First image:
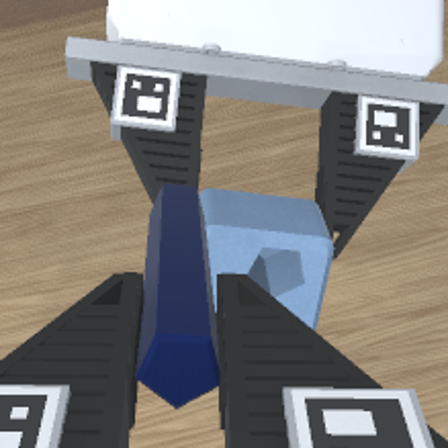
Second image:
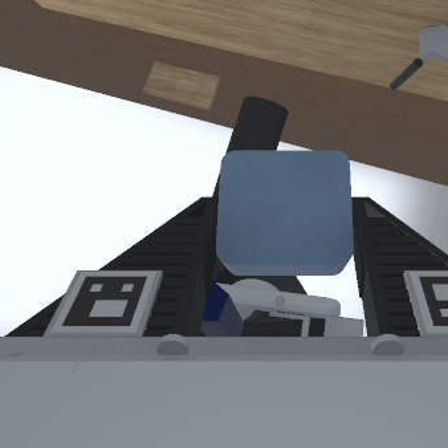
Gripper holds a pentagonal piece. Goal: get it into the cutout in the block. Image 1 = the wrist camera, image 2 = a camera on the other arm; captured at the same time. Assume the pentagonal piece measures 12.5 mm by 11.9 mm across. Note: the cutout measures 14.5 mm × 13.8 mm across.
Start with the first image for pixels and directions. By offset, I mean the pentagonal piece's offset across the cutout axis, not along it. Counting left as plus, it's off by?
21 mm
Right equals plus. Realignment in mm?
21 mm
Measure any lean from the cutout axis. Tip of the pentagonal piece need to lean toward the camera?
Yes
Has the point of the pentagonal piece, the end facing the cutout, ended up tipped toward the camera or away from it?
Away from it
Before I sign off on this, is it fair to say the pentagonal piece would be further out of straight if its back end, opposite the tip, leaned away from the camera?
No
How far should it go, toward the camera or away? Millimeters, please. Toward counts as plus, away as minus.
-22 mm
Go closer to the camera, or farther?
Farther.
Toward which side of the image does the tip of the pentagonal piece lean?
Left
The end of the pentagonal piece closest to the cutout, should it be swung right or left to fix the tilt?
It should be swung right.
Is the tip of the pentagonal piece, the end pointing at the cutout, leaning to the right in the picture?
No
